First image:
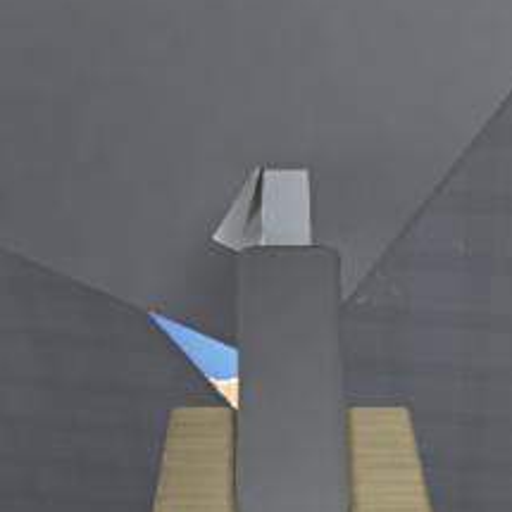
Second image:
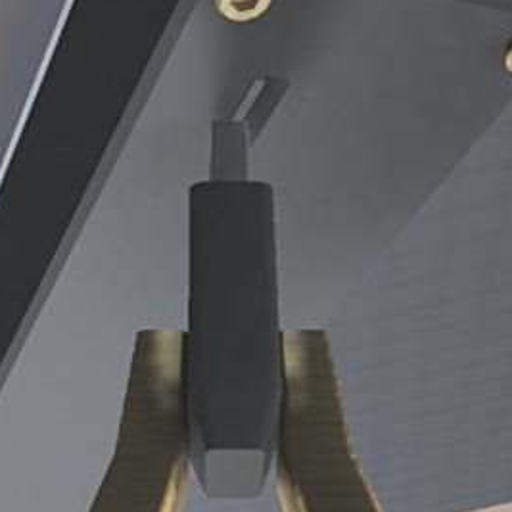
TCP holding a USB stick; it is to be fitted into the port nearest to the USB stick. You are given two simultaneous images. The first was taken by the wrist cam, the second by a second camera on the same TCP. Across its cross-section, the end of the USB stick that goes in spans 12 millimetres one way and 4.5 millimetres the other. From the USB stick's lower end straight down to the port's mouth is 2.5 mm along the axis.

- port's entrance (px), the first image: (255, 213)
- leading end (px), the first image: (284, 209)
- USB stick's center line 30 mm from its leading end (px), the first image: (289, 454)
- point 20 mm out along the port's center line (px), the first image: (217, 357)
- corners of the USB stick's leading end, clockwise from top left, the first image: (263, 168), (308, 168), (304, 248), (262, 248)
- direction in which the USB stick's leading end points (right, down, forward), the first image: [0.00, -0.87, 0.50]
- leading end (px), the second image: (227, 153)
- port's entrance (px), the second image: (252, 114)
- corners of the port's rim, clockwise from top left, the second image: (255, 74), (293, 80), (248, 150), (213, 145)
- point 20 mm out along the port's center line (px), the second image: (289, 243)
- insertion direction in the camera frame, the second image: [-0.20, -0.87, 0.45]
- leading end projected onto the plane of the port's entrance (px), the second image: (223, 138)
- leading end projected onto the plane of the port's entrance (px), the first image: (289, 192)
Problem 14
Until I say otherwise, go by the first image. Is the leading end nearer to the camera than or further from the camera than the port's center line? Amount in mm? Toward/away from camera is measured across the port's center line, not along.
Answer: nearer, 4.3 mm
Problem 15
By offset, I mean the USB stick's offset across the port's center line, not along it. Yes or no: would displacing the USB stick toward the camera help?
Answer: No
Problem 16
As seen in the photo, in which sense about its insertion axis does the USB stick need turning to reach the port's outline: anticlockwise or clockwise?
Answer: clockwise
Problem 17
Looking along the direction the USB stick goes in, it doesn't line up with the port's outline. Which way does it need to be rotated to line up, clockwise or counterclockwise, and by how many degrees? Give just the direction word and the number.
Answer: clockwise 23
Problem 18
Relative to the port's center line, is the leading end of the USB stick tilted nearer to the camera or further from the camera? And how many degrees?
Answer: nearer, 1°
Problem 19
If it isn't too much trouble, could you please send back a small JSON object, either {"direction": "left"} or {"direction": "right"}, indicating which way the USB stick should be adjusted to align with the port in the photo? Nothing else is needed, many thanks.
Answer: {"direction": "left"}
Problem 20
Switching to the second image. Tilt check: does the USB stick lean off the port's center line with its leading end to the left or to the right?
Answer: right
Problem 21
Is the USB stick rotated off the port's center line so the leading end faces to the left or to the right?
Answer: right
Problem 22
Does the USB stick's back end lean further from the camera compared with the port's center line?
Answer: no
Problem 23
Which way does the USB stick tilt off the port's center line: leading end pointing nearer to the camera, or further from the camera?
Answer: further
